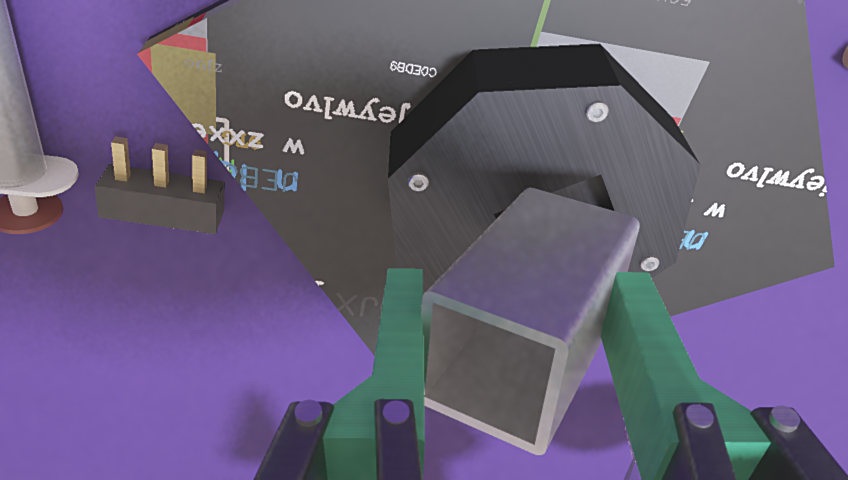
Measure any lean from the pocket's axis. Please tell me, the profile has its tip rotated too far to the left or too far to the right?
Too far to the right.

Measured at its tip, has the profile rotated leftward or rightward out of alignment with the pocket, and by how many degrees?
Rightward, 24°

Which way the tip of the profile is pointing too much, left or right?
It points too much to the right.

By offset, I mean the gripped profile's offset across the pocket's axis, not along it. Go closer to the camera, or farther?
Farther.

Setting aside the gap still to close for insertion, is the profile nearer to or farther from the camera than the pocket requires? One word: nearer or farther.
nearer

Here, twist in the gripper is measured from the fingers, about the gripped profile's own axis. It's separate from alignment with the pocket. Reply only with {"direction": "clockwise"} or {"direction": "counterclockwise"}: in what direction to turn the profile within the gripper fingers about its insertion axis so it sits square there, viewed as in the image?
{"direction": "counterclockwise"}

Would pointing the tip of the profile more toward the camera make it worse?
No

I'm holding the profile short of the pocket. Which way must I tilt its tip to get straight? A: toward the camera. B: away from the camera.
A

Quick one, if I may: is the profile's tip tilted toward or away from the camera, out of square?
Away

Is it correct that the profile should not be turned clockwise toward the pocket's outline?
Yes

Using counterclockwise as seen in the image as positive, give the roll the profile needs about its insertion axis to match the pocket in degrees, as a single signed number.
27

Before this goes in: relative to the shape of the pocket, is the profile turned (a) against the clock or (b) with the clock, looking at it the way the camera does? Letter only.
b
